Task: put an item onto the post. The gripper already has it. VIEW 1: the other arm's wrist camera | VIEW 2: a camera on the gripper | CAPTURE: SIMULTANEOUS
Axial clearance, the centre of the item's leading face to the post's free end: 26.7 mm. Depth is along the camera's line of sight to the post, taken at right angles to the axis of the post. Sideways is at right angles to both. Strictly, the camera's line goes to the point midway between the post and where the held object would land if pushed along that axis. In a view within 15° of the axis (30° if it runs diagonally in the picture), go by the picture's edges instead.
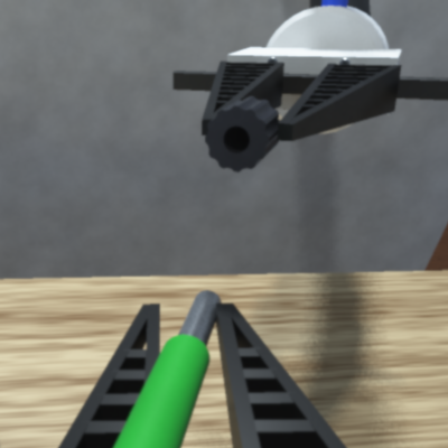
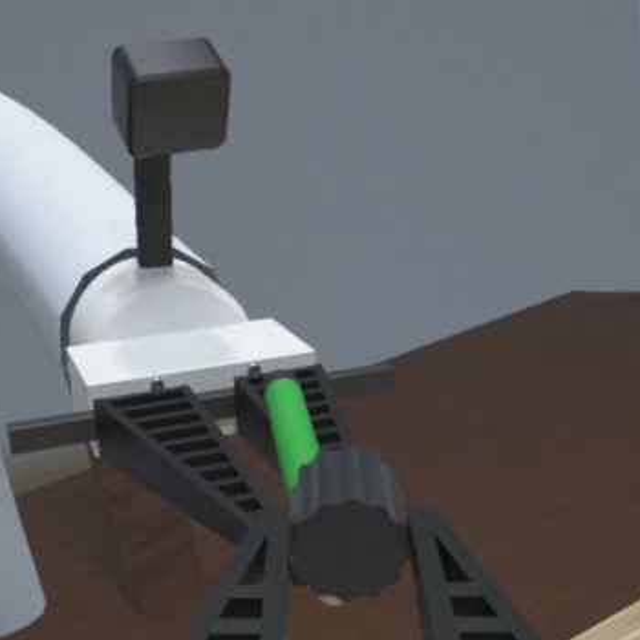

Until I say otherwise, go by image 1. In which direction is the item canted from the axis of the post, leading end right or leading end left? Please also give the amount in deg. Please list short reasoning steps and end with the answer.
Leading end at x=236, y=139
10 mm back along its center line: x=244, y=133
If it were straight, that would be at x=240, y=134
The difference has a component of 3.3 px right
At about 3.1 px/mm, that's 3.3 / 3.1 = 1.1 mm
Its back end leans asin(1.1 / 10) = 6° that way, so its leading end points left
=> Left, 6°

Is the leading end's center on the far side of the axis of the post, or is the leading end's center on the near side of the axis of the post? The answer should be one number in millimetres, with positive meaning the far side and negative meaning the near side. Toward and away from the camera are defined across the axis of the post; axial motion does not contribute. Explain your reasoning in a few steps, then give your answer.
Image 1: leading end at x=236, y=139, post at x=208, y=301
Image 2: leading end at x=345, y=494, post at x=336, y=593
Let g be the gap along the axis, d the offset away from image 1's camera, and s the offset to the right in image 1
s ≈ -14.8 mm
In image 1 it looks 49.4 mm out along the axis: 0.44 g - 0.89 d - 0.08 s = 49.4
In image 2 it looks -17.1 mm out along the axis: 0.62 g + 0.77 d + 0.16 s = -17.1
Solving: g = 27.0 mm, d = -40.8 mm
=> -40.8

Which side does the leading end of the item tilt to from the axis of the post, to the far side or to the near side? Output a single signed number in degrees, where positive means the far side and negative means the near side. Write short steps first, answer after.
Leading end at x=236, y=139
10 mm back along its center line: x=244, y=133
If it were straight, that would be at x=240, y=134
The difference has a component of 2.7 px to the near side
At about 3.15 px/mm, that's 2.7 / 3.15 = 0.9 mm
Its back end leans asin(0.9 / 10) = 5° that way, so its leading end points to the far side
=> 5
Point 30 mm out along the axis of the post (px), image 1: x=223, y=265
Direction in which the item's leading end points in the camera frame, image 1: [-0.39, 0.38, -0.84]
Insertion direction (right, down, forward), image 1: [-0.26, 0.36, -0.89]
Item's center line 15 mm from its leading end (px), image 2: x=348, y=537
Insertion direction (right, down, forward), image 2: [-0.10, -0.47, 0.88]
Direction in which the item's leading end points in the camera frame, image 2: [0.04, -0.44, 0.90]
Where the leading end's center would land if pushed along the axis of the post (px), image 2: x=323, y=427
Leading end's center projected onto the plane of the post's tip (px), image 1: x=223, y=156
